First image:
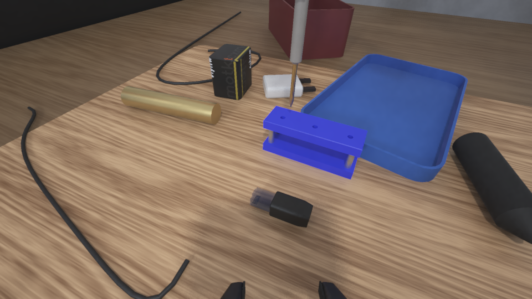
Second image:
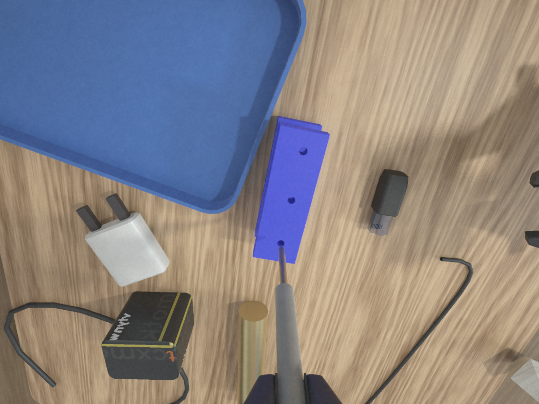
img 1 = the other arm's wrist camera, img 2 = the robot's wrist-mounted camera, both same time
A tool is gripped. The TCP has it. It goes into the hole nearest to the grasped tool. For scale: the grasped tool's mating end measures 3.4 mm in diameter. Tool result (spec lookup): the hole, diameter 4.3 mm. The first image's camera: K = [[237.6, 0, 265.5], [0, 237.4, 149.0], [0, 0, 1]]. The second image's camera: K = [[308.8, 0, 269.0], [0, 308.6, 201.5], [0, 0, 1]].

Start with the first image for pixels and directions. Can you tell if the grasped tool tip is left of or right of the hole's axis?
Right

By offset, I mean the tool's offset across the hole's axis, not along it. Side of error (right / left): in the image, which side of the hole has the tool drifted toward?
Right
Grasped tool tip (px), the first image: (290, 106)
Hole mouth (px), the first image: (282, 117)
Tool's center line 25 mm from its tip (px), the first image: (293, 77)
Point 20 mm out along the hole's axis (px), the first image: (284, 96)
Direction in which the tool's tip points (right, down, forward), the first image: [-0.02, 0.74, 0.67]
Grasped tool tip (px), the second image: (281, 245)
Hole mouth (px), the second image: (280, 243)
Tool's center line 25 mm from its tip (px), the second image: (283, 273)
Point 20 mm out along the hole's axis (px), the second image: (282, 263)
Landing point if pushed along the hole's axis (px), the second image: (280, 234)
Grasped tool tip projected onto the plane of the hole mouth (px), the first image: (289, 118)

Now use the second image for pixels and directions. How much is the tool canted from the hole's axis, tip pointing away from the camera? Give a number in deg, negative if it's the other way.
0.0
